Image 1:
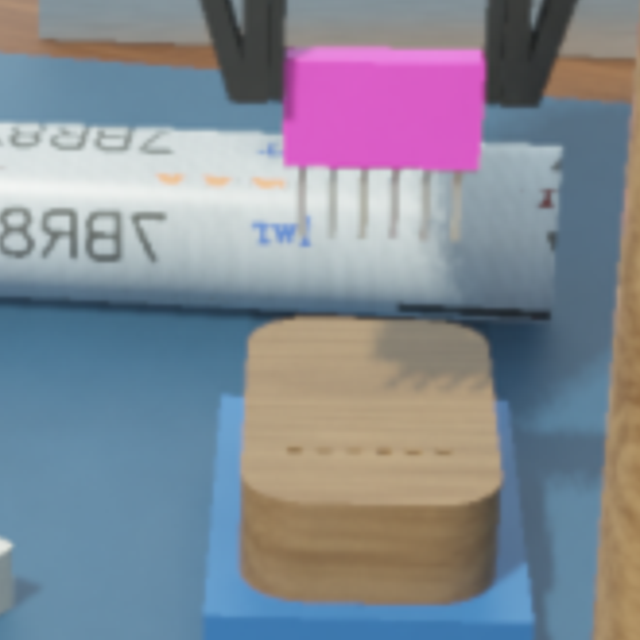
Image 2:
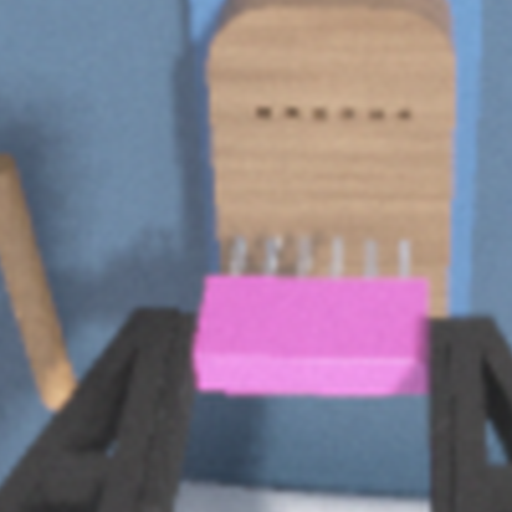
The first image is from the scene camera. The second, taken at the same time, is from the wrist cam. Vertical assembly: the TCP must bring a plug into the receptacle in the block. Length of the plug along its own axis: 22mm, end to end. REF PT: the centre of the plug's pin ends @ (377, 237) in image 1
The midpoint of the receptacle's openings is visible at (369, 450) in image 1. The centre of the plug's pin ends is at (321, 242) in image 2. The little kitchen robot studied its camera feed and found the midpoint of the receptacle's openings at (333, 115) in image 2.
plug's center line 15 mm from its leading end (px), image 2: (314, 332)
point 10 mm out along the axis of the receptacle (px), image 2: (329, 158)
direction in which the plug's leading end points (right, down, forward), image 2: [0.00, -0.42, 0.91]
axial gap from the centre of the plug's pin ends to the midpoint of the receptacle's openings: 27 mm
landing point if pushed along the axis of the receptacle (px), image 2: (332, 115)
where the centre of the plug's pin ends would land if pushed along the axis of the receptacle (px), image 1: (370, 450)
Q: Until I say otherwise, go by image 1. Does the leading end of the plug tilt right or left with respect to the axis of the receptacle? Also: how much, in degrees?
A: 0 degrees
